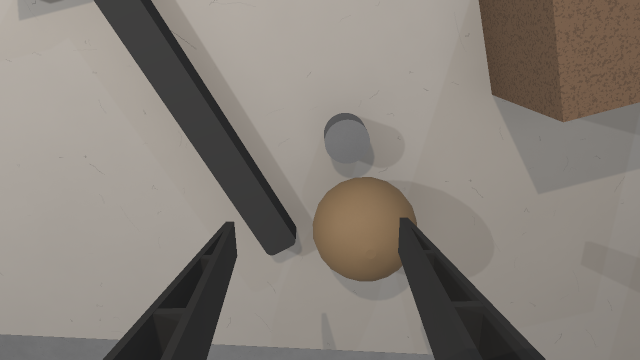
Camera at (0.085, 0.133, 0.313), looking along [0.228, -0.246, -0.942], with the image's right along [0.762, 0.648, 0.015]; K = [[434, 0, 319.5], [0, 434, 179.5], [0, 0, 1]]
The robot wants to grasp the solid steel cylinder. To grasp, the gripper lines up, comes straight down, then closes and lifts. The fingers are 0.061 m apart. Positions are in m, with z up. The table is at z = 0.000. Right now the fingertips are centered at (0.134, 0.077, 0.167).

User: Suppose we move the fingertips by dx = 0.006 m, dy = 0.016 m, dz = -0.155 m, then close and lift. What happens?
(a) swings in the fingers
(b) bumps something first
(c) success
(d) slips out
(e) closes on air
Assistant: c
